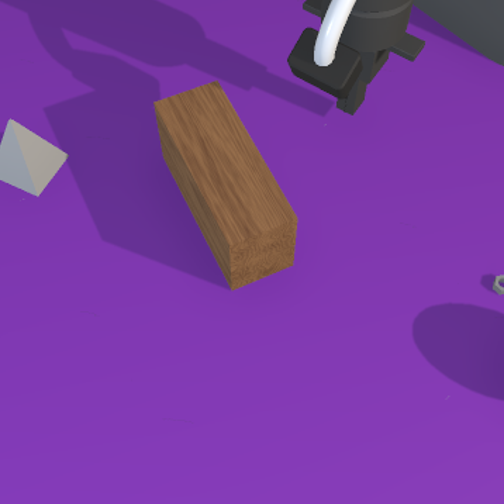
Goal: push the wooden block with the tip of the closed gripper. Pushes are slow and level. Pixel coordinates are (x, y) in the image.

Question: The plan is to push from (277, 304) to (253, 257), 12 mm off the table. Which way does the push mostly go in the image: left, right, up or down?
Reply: up

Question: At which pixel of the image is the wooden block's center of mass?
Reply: (224, 185)

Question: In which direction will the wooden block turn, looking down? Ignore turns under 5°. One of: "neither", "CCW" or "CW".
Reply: neither
